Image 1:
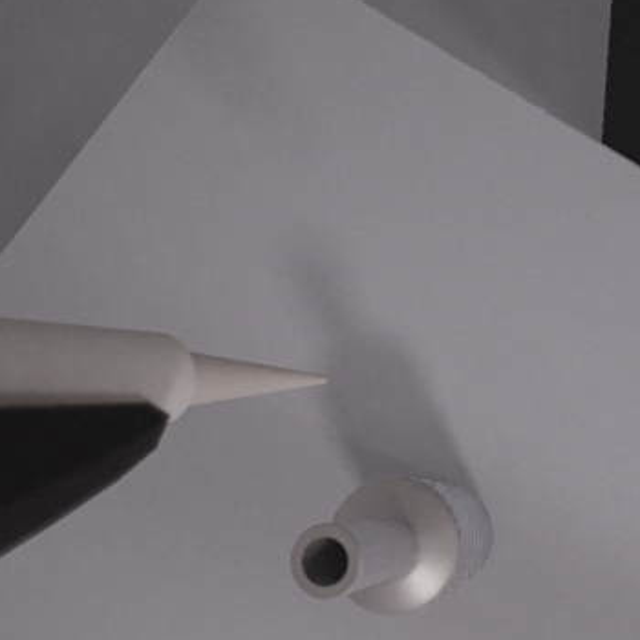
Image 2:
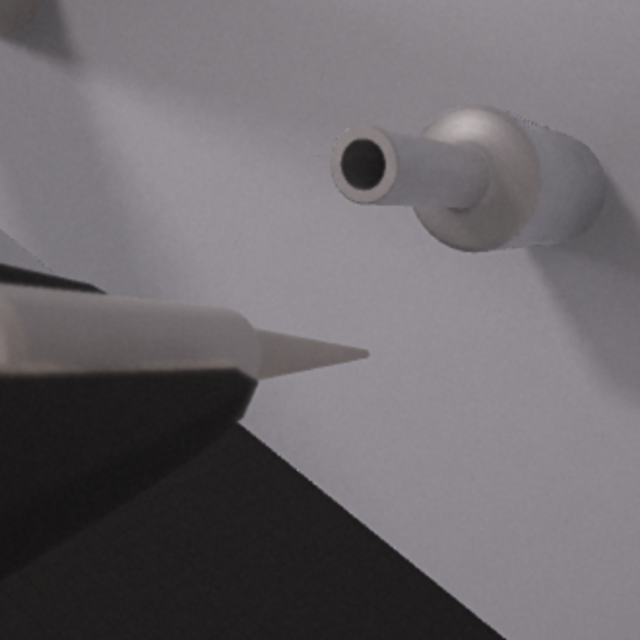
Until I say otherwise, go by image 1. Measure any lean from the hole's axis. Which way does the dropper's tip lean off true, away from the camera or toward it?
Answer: Toward
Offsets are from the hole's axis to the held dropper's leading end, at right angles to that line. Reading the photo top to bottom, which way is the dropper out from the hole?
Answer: Toward the top
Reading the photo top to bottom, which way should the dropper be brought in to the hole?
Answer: Toward the bottom
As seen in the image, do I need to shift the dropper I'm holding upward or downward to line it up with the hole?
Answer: downward
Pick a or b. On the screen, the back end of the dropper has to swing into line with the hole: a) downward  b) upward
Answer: b
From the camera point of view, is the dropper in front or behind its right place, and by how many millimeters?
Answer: Behind, 4.0 mm
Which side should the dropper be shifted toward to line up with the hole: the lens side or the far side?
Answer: the lens side
